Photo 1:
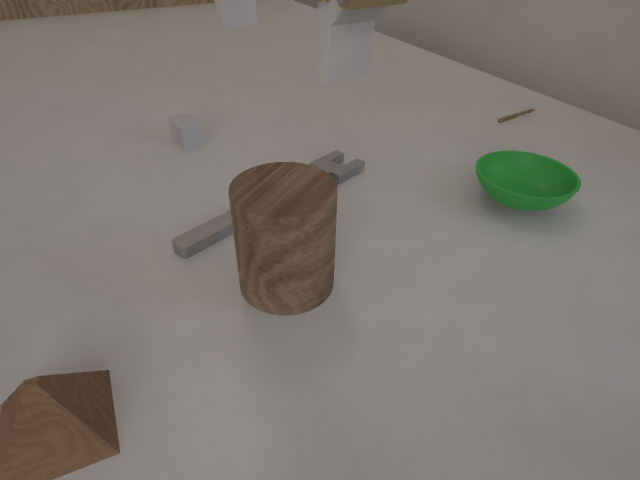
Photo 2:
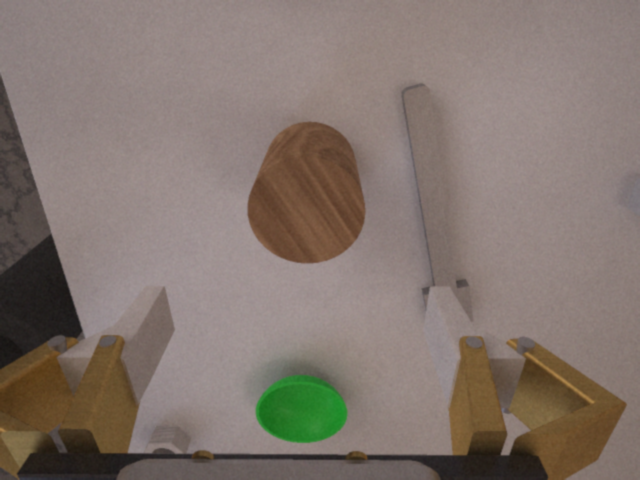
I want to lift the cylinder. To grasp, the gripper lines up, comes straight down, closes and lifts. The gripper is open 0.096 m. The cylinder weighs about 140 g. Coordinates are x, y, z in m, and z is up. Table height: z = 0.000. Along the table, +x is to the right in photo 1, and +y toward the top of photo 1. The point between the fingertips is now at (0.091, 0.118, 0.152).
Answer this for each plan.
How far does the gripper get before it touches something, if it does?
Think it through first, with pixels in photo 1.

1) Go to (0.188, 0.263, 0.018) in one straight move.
Path of the gripper's tip: (282, 46) to (404, 159)
Height above the table: 0.152 m to 0.018 m
Nothing is in the way.
Answer: All the way
